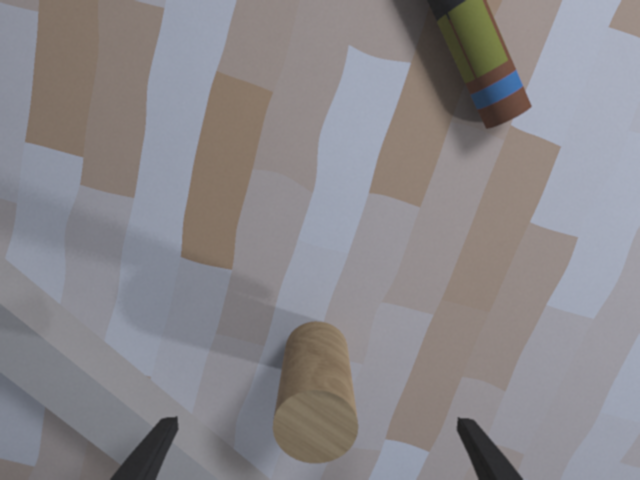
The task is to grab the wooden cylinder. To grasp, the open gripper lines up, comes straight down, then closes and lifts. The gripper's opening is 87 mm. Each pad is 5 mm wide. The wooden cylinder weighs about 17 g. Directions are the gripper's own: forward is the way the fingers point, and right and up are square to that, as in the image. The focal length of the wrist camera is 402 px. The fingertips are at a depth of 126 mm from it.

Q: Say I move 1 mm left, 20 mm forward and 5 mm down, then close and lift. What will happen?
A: It's held firmly, and lifts cleanly.
